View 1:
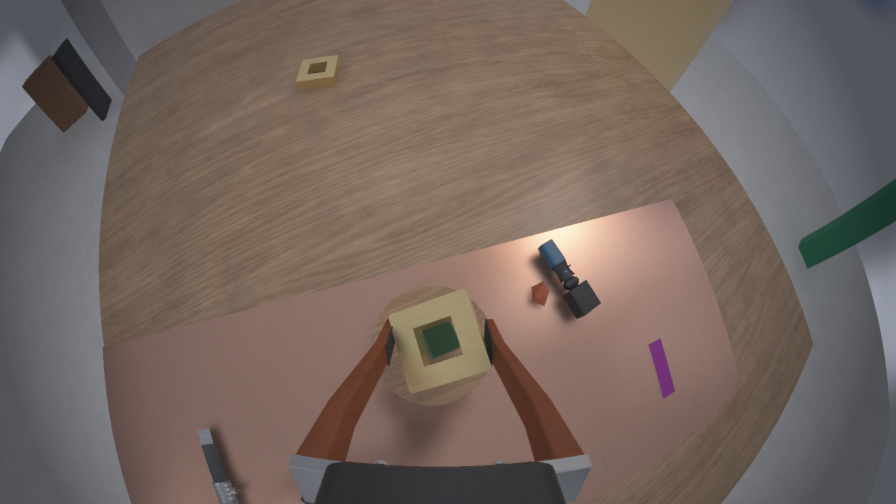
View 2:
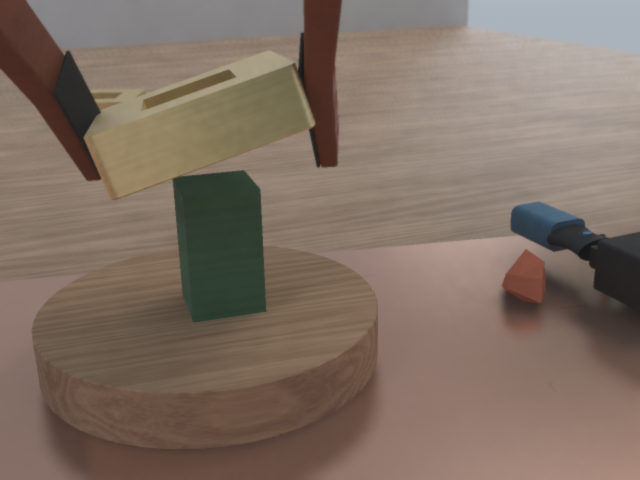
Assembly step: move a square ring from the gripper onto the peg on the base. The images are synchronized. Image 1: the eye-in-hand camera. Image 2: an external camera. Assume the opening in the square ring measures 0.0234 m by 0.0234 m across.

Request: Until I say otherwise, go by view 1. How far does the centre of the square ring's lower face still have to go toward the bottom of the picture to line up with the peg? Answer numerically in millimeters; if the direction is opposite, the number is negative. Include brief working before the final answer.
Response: Leading end at [443, 343], peg at [441, 338]
Gap along the axis ≈ 11.0 mm
Pushed straight on, it lands at [441, 344]
Its miss has a component of 6.3 px toward the bottom of the picture
Scale that way ≈ 1.53 px/mm
Offset = 6.3 / 1.53 = 4.1 mm
Answer: -4.1

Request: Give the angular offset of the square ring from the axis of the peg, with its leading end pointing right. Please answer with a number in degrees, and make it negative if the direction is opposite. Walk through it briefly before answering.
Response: Leading end at [443, 343]
10 mm back along its center line: [439, 341]
If it were straight, that would be at [444, 341]
The difference has a component of 5.0 px left
At about 1.73 px/mm, that's 5.0 / 1.73 = 2.9 mm
Its tail end leans asin(2.9 / 10) = 17° that way, so its leading end points right
Answer: +17

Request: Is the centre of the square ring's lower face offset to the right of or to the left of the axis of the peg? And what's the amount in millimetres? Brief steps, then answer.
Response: Leading end at [443, 343], peg at [441, 338]
Gap along the axis ≈ 11.0 mm
Pushed straight on, it lands at [441, 344]
Its miss has a component of 0.2 px right
Scale that way ≈ 1.56 px/mm
Offset = 0.2 / 1.56 = 0.1 mm
Answer: 0.1 mm right

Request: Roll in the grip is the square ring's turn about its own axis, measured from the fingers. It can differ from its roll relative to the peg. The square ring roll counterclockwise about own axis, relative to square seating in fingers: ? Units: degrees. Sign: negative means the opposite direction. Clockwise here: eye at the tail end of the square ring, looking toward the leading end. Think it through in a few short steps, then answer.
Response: Across its leading end, its midline runs from [431, 306] to [455, 381]
Square in the fingers, that would run from [443, 304] to [443, 382]
So it's rolled about 17° counterclockwise
Answer: +17

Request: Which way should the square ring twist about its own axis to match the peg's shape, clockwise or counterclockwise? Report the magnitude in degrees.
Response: 6° counterclockwise

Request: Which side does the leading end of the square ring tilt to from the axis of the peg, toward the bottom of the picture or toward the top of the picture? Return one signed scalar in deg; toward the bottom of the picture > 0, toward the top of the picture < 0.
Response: -1
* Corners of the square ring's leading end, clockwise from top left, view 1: [396, 318], [468, 293], [493, 368], [417, 392]
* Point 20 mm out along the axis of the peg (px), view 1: [444, 334]
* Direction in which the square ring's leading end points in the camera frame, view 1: [0.23, 0.32, 0.92]
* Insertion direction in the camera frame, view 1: [-0.07, 0.35, 0.93]
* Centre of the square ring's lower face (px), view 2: [209, 145]
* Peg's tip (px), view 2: [215, 183]
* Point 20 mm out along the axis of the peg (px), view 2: [209, 106]
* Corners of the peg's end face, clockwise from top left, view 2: [172, 177], [244, 169], [260, 189], [182, 197]
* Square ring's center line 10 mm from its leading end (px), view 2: [194, 107]
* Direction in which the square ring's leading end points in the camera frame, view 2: [0.31, 0.89, 0.32]
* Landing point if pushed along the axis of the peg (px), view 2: [212, 187]
